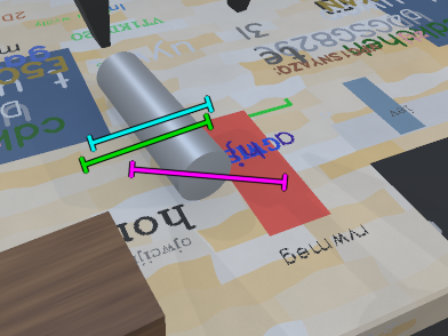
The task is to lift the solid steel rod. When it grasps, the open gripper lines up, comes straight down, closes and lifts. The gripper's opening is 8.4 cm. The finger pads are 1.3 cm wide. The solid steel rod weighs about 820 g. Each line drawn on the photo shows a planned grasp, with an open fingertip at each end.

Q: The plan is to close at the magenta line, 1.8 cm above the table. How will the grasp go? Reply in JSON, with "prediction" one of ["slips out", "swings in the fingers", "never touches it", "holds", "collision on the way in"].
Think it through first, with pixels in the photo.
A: Open fingertips: (131, 169) and (284, 182)
Way in: clear.
The fingers overlap it by 1.6 cm from their tips.
They meet a corner or a slope.
That's too steep for friction to hold.
Answer: {"prediction": "slips out"}
